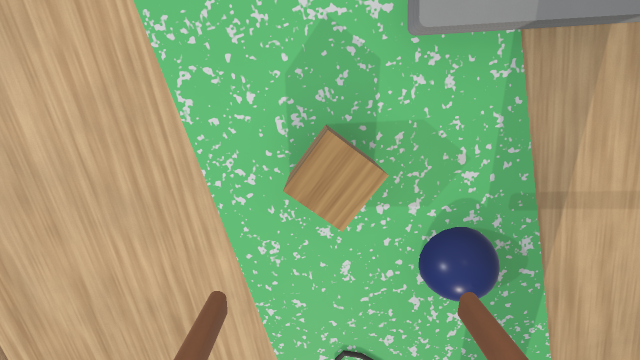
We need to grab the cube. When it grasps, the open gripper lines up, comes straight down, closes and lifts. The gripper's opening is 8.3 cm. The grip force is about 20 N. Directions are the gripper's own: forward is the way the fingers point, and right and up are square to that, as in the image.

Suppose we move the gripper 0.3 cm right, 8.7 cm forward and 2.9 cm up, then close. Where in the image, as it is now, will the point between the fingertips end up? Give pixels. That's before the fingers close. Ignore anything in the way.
(337, 170)

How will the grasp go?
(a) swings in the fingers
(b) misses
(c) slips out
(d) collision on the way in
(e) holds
e

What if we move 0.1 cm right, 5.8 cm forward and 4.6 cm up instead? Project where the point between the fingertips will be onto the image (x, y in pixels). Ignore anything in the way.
(338, 150)
